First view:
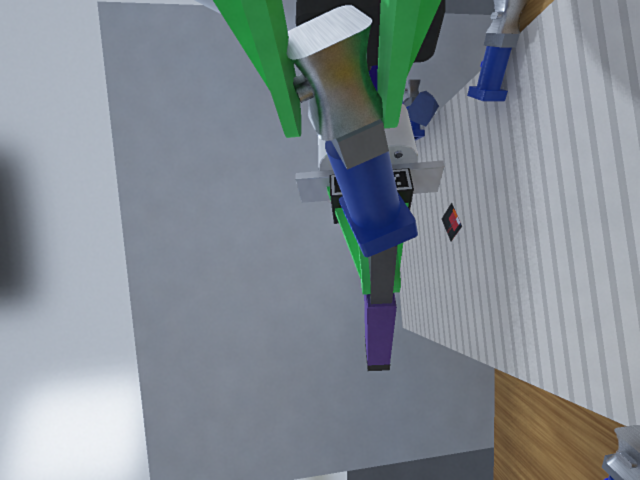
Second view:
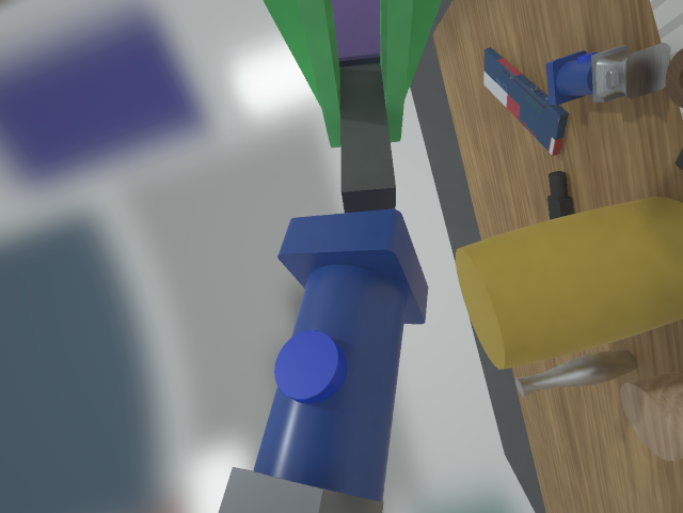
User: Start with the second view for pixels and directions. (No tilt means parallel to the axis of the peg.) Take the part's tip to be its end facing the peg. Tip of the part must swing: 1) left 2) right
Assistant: 1

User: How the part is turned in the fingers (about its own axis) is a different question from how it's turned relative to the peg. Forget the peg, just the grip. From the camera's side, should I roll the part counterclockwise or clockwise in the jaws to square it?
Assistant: clockwise

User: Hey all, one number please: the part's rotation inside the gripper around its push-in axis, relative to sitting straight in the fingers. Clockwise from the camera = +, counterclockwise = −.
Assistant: -15.0°

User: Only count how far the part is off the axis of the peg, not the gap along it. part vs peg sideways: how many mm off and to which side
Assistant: 1.8 mm, left

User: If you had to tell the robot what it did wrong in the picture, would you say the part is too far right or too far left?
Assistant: I'd say it's too far left.

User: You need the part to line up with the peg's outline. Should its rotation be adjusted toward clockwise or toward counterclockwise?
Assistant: It should be adjusted toward clockwise.

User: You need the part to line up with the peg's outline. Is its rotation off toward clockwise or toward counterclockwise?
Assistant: It's off toward counterclockwise.

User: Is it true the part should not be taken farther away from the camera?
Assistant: Yes

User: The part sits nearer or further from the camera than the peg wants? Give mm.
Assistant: Further, 2.5 mm.

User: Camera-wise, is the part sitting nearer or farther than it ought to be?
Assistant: farther
